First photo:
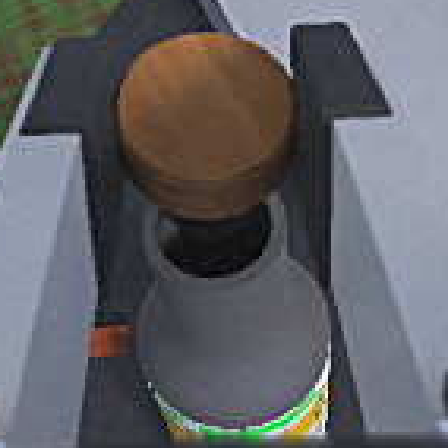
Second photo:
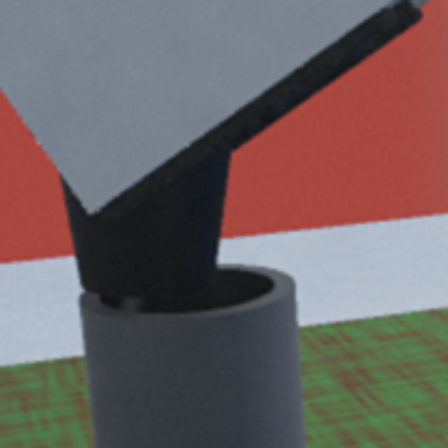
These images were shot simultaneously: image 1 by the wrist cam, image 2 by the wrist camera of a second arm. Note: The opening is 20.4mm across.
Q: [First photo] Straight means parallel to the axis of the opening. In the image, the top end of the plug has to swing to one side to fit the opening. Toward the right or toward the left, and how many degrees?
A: Toward the left, 3°
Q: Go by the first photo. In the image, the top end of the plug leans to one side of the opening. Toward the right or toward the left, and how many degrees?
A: Toward the right, 3°
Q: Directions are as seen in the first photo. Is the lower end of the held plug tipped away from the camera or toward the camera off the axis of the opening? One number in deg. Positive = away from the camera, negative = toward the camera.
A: +3
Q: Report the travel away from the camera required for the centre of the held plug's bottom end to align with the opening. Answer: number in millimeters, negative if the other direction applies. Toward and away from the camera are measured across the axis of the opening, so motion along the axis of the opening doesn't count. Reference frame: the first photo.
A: -5
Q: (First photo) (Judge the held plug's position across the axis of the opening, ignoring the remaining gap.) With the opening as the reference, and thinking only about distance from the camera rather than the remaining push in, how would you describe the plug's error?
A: Further from the camera than the target
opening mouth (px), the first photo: [213, 225]
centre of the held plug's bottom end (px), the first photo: [209, 199]
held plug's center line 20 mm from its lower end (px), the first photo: [206, 141]
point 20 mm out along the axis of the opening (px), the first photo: [202, 163]
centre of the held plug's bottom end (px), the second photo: [148, 284]
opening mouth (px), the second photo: [187, 289]
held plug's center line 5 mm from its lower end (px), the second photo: [146, 241]
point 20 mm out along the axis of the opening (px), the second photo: [172, 116]
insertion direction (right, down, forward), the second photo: [0.04, 0.95, 0.31]
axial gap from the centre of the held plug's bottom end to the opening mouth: 1 mm
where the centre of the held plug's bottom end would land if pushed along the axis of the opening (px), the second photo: [148, 291]
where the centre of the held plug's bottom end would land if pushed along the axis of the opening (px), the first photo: [210, 202]
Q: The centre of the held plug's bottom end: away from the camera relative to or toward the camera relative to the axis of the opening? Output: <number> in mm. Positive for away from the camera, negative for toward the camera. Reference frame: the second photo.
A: +1
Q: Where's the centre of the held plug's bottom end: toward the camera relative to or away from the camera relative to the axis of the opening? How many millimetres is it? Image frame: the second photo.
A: 1 mm away
